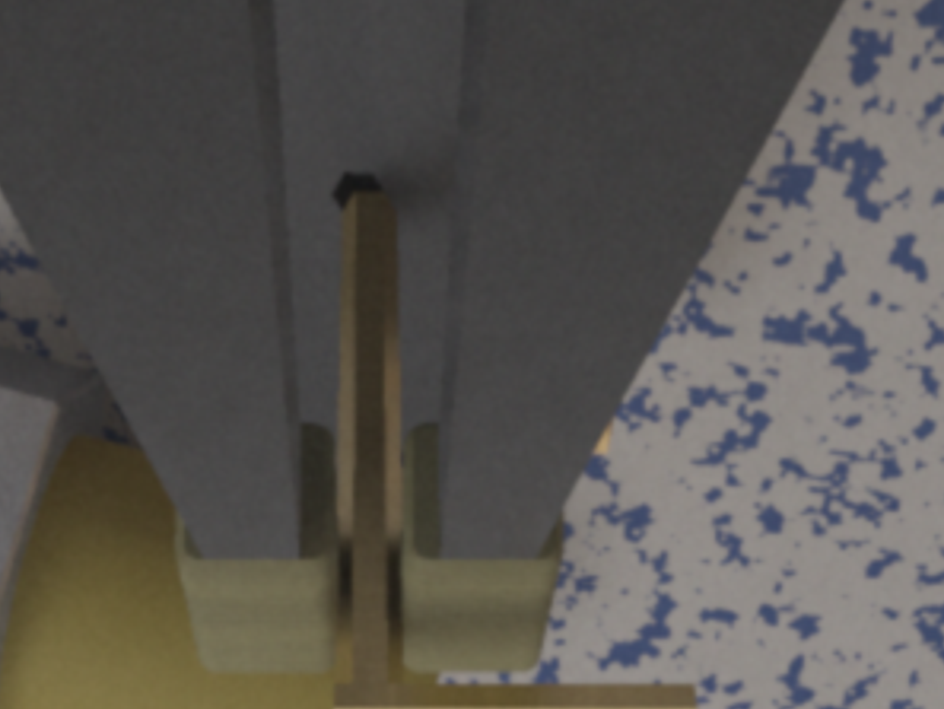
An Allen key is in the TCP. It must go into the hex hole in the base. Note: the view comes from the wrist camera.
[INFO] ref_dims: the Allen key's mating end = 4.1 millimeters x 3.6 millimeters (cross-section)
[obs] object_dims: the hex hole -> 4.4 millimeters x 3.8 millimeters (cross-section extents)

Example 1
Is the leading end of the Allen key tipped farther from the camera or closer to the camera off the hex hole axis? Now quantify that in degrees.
4 degrees farther
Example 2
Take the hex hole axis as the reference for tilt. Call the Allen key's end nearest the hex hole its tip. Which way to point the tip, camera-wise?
Toward the camera.
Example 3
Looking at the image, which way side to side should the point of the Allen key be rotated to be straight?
Right
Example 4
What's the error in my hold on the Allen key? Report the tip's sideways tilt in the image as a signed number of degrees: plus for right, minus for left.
-10°
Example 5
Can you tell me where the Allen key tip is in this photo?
(369, 211)
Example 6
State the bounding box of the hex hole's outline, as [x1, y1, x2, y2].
[332, 172, 387, 220]
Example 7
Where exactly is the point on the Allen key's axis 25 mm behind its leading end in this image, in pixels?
(369, 418)
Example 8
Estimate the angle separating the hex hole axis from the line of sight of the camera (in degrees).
33
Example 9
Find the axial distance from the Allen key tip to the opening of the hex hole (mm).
2.1
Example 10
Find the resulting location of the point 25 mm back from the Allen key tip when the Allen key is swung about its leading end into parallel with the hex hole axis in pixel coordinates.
(297, 417)
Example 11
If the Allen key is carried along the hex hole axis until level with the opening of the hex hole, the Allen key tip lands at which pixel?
(375, 196)
